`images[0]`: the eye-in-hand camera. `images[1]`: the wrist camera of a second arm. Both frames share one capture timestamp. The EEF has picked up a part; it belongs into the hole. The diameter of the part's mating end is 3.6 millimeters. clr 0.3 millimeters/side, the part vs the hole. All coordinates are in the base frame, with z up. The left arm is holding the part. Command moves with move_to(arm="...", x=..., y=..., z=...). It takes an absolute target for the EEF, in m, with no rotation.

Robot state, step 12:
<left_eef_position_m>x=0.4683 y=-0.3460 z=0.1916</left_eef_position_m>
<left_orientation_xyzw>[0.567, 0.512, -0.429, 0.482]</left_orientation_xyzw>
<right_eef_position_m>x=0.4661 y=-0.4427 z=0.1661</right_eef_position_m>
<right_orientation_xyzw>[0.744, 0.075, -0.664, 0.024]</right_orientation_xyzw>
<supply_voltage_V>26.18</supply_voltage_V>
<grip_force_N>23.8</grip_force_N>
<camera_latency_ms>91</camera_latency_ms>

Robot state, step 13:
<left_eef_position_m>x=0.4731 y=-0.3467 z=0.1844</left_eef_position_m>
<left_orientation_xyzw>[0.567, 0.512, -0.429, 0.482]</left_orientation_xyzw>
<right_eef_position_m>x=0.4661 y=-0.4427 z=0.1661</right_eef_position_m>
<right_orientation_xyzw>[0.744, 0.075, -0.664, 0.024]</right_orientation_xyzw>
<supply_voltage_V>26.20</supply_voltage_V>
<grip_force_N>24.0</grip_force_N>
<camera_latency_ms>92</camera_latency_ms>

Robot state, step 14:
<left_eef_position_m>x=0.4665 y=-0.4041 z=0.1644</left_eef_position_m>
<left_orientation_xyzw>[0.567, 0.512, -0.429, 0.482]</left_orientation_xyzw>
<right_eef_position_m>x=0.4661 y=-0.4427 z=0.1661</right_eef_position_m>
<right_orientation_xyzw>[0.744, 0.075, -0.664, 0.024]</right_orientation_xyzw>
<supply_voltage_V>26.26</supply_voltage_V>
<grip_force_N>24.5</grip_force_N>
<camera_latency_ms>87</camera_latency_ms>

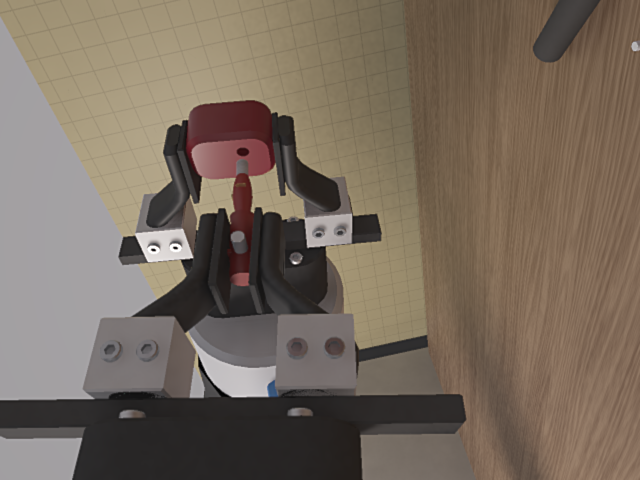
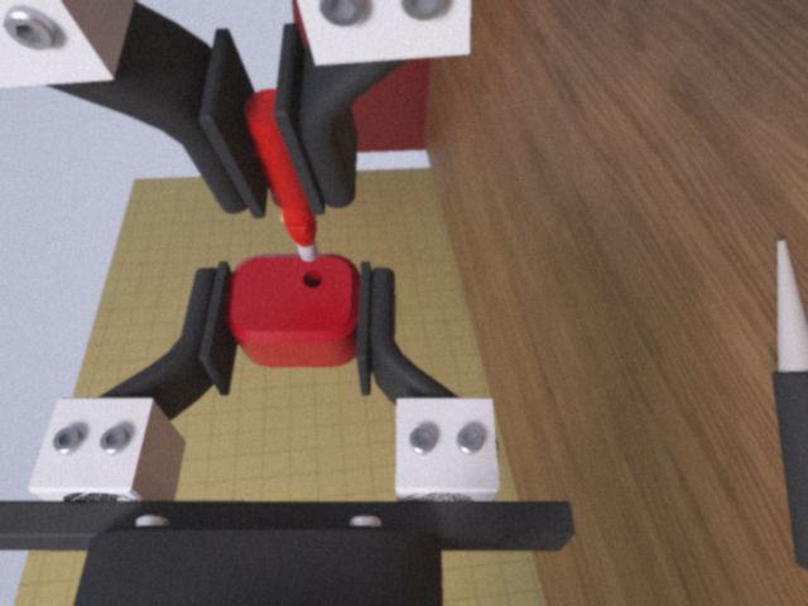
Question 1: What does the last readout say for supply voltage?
26.26 V
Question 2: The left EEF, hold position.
move_to(arm="left", x=0.4665, y=-0.4041, z=0.1644)
